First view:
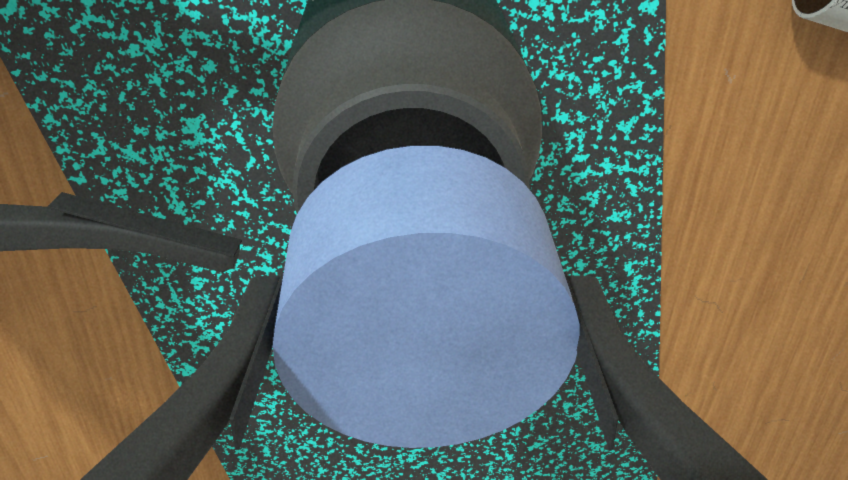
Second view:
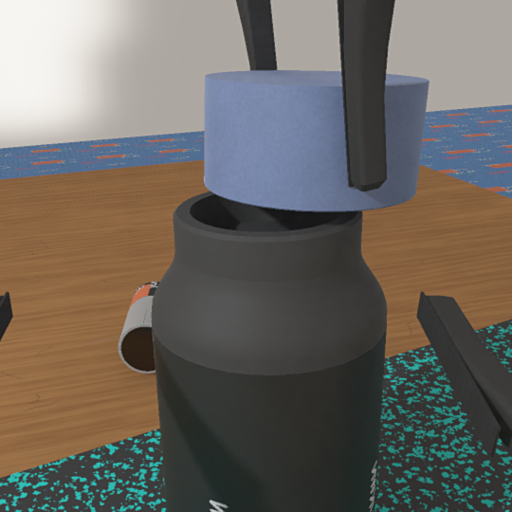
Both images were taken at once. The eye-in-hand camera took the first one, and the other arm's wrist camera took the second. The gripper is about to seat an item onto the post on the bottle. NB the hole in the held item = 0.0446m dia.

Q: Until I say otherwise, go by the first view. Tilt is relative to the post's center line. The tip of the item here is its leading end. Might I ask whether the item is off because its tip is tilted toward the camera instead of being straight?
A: Yes

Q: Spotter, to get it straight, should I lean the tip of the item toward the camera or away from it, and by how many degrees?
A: Away from the camera, 3.1°

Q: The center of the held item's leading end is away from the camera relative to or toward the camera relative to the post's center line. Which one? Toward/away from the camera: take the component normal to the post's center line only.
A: Away

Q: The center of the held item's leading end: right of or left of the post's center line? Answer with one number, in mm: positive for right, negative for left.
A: +1

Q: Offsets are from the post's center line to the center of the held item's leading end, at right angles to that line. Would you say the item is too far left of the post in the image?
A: No
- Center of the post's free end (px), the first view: (411, 198)
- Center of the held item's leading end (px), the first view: (420, 258)
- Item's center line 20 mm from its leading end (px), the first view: (426, 334)
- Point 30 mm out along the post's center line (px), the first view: (417, 301)
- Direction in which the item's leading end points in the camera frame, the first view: [-0.05, -0.61, 0.79]
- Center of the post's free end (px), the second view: (266, 207)
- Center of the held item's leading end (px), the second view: (308, 184)
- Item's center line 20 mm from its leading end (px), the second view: (313, 98)
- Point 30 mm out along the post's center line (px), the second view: (265, 74)
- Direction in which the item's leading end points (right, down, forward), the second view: [-0.01, 0.94, 0.34]
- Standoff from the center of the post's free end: 4 mm
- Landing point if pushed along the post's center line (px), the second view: (307, 200)
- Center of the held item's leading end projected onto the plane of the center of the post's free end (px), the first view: (419, 246)
